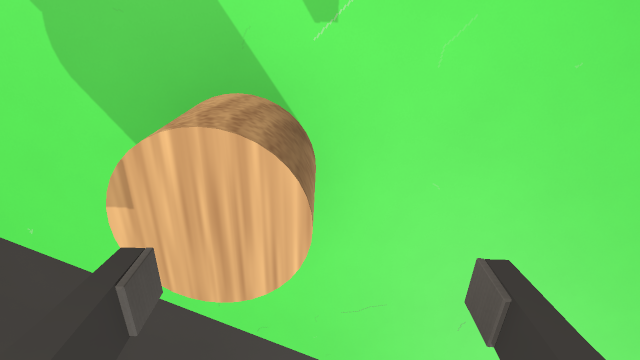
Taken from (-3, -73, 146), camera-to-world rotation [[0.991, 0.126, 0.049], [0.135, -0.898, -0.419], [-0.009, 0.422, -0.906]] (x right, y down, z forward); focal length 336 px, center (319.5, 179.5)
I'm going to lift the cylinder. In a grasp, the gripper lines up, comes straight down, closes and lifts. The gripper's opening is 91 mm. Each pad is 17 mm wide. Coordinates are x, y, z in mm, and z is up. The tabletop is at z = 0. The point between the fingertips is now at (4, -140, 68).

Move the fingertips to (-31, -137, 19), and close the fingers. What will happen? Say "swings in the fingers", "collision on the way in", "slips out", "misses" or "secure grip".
secure grip

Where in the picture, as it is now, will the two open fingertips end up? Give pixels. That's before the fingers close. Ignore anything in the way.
(128, 176) and (345, 183)

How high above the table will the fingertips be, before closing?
19 mm

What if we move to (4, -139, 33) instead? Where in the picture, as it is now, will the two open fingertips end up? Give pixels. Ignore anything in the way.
(199, 209) and (434, 216)
